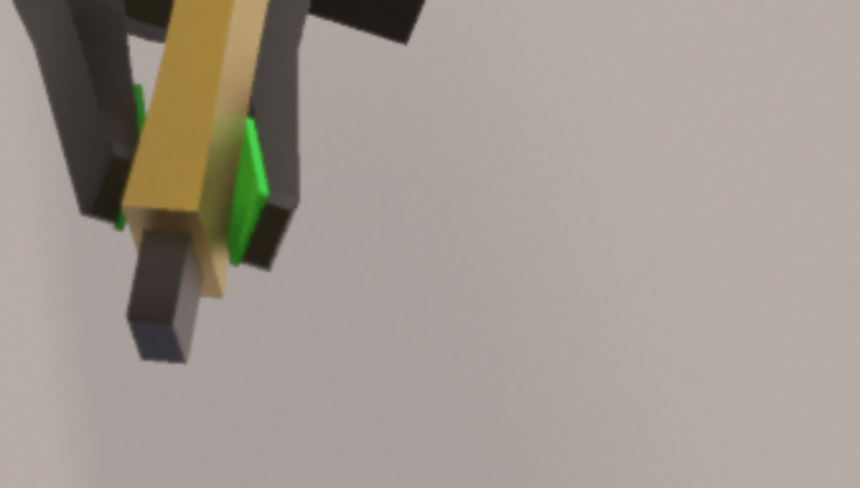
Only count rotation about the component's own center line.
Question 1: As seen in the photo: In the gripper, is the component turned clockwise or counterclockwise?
counterclockwise

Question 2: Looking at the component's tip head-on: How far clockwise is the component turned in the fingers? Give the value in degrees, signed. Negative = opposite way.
-27
